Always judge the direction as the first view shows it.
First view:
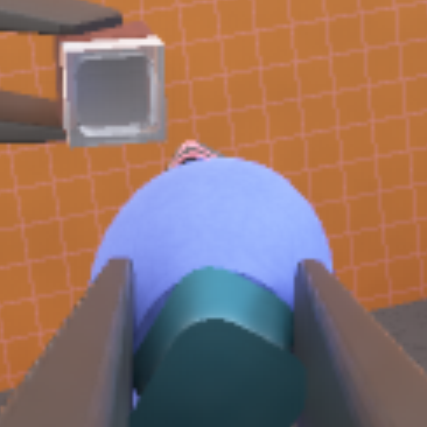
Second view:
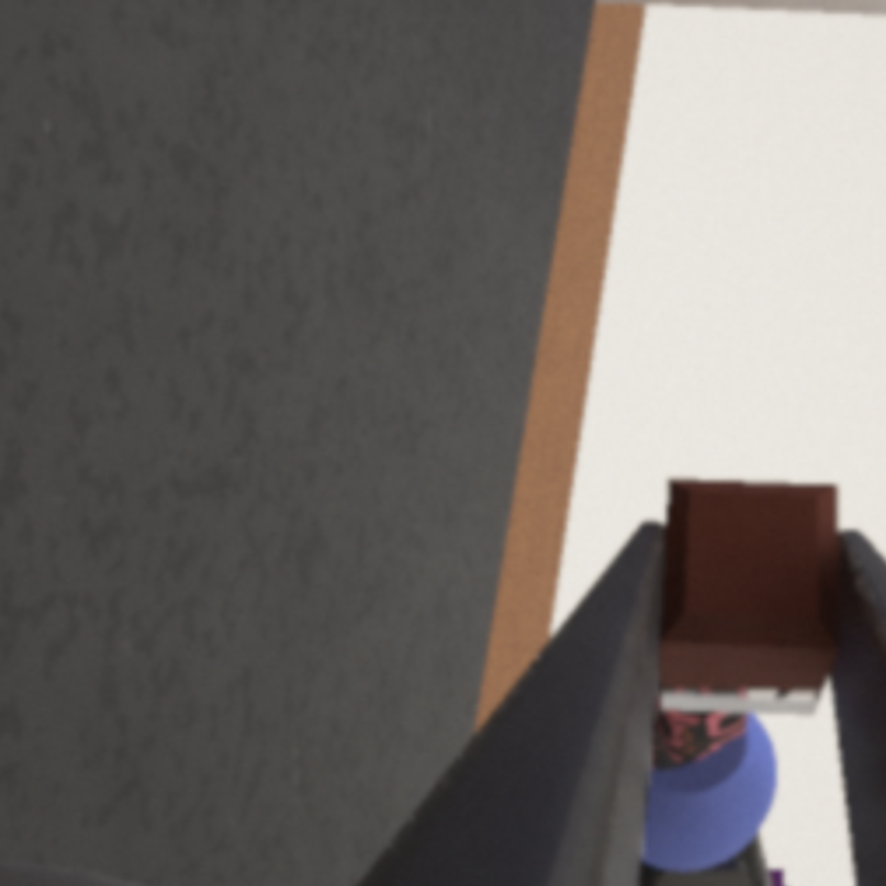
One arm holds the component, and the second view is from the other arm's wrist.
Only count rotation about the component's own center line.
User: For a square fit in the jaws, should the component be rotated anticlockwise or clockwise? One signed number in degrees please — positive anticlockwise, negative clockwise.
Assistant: +29
